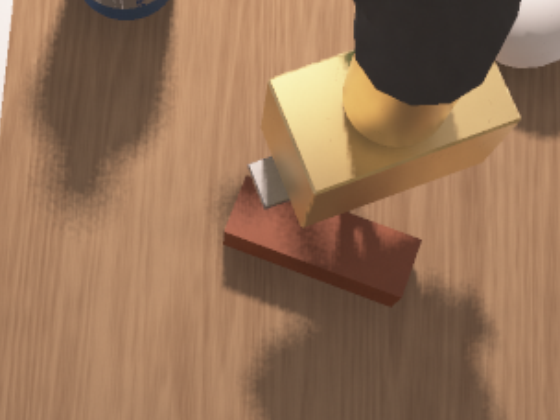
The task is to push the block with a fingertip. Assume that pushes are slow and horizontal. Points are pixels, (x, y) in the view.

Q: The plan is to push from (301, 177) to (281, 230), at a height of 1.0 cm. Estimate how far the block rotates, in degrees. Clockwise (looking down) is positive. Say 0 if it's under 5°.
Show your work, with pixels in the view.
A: In the view, it goes mostly down.
The center of mass is at (319, 242).
The push's line passes left of the center of mass.
Pushing down, left of the center of mass, turns it counterclockwise.
Answer: -21
